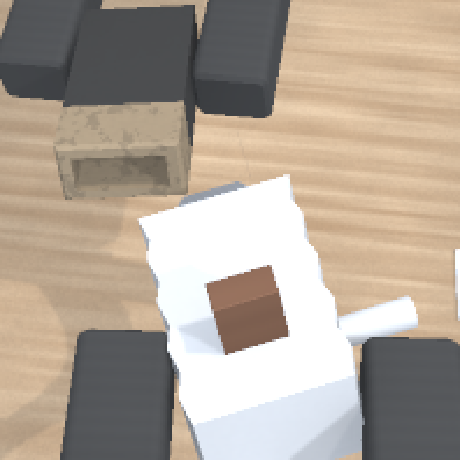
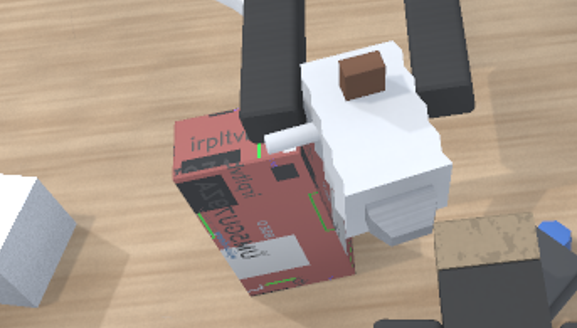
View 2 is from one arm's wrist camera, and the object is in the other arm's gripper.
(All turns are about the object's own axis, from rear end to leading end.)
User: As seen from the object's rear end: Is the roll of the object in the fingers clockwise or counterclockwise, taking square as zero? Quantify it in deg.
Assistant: 10° counterclockwise
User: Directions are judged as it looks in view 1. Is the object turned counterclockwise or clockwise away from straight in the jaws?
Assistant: counterclockwise
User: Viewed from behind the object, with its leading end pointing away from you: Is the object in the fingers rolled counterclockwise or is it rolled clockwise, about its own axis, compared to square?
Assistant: counterclockwise
